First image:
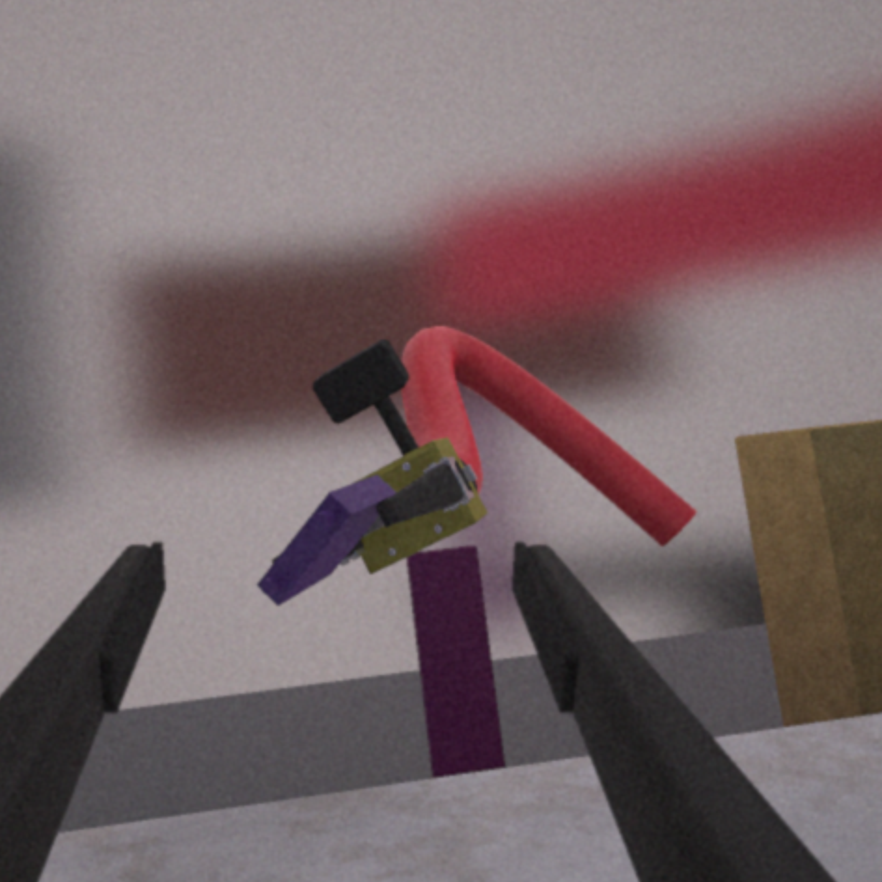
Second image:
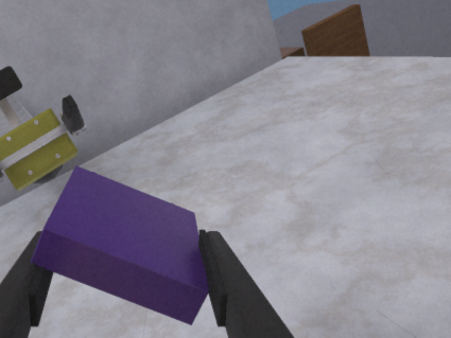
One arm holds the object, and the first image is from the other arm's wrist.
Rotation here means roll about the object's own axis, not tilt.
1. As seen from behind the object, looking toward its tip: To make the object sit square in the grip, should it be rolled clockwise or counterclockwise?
Counterclockwise
